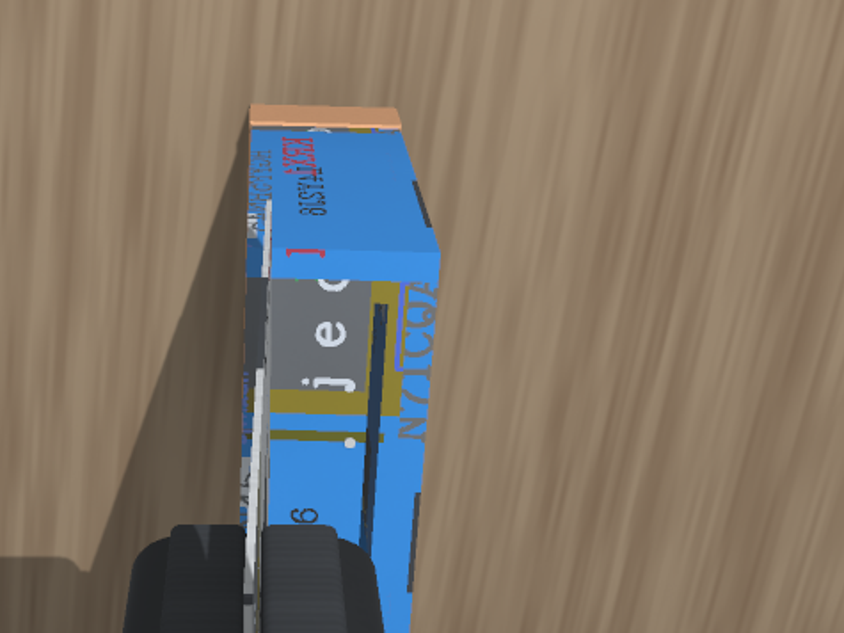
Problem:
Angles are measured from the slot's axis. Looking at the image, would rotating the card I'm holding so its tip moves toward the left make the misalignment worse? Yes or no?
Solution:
No
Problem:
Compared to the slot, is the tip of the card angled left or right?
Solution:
Right.
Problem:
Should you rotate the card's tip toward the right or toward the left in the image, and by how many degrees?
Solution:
Toward the left, 2°
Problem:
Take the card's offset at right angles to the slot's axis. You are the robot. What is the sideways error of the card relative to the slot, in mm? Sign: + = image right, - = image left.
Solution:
-16.6 mm
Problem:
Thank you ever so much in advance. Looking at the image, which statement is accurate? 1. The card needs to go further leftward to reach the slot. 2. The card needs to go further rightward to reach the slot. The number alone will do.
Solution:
2
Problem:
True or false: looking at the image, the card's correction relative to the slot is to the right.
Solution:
True
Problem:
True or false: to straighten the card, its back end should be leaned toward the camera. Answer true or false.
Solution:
true
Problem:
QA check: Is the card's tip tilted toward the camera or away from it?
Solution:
The tip is tilted 2° toward the camera.
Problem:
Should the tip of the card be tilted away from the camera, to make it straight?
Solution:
Yes
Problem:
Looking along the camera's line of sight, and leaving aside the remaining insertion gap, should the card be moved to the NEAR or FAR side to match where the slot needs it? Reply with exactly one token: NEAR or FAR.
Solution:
FAR
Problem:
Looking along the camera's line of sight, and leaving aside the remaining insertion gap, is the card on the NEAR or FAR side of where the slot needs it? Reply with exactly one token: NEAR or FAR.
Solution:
NEAR
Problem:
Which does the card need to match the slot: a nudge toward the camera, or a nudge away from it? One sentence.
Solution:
It needs a nudge away from the camera.
